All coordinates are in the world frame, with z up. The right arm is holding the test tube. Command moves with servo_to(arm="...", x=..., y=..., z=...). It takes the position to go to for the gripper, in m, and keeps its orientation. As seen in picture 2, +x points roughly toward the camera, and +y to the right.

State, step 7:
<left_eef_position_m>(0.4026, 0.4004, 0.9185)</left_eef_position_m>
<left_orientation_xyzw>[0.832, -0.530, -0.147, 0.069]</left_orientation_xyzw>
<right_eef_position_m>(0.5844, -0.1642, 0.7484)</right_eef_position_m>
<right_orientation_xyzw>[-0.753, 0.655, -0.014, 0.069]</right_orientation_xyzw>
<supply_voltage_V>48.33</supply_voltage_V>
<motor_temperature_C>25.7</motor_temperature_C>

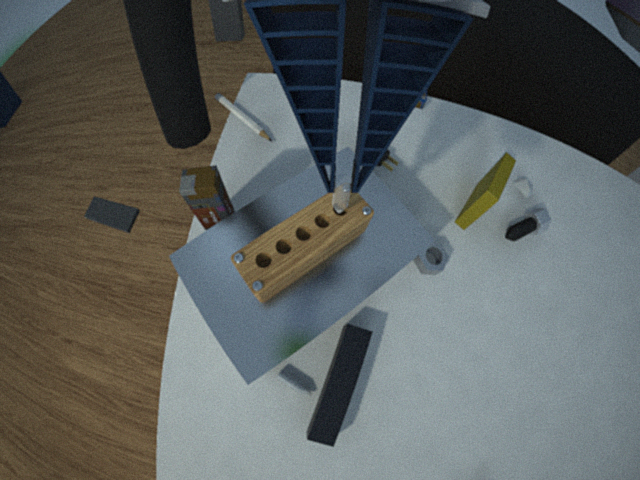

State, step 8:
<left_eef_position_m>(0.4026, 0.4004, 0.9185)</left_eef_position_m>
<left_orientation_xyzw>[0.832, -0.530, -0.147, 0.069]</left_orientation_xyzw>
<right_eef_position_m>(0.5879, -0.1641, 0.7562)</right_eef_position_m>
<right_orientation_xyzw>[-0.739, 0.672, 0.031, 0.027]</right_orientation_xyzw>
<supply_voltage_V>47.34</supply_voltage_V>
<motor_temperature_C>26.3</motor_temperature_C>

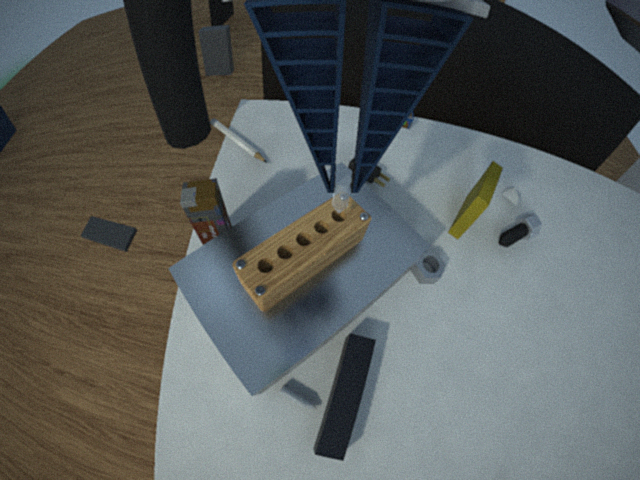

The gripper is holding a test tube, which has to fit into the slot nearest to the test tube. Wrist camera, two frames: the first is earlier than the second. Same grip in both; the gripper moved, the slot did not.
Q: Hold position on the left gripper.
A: servo_to(arm="left", x=0.4026, y=0.4004, z=0.9185)

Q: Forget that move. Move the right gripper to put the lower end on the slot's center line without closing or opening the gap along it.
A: servo_to(arm="right", x=0.5827, y=-0.1629, z=0.7562)
